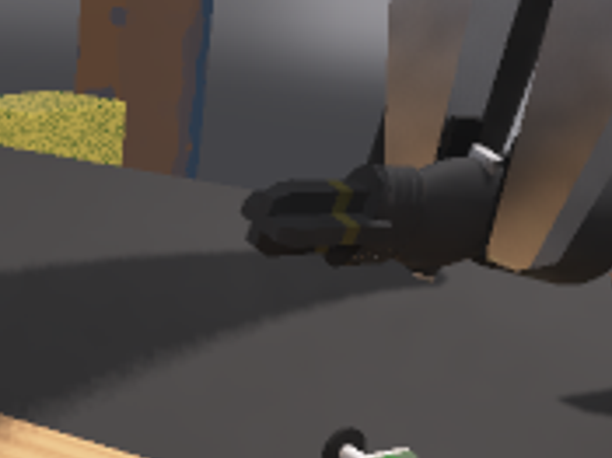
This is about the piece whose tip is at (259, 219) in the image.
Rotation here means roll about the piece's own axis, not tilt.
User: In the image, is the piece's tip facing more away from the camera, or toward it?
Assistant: toward
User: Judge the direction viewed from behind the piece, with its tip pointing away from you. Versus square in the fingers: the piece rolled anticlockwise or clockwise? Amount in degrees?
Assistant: 11° anticlockwise
